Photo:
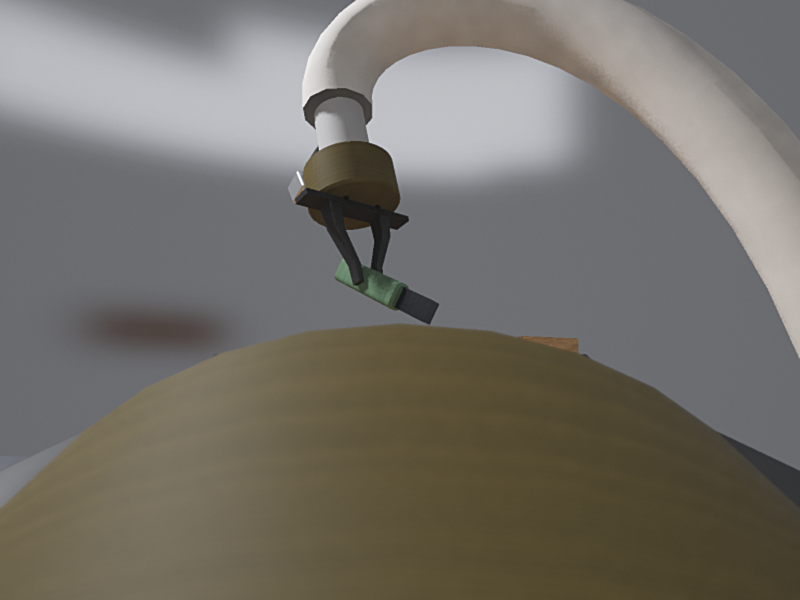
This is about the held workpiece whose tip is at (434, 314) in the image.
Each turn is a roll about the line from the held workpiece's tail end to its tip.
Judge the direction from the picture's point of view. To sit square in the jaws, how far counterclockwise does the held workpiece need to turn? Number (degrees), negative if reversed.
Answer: 12
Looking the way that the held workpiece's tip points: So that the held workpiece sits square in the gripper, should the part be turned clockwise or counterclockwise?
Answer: clockwise
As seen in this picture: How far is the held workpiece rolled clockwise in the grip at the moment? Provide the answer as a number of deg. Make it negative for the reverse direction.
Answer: 12
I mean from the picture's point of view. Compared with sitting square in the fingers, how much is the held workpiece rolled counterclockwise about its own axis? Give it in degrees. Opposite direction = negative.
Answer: -12
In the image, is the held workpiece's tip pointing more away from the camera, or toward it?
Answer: toward
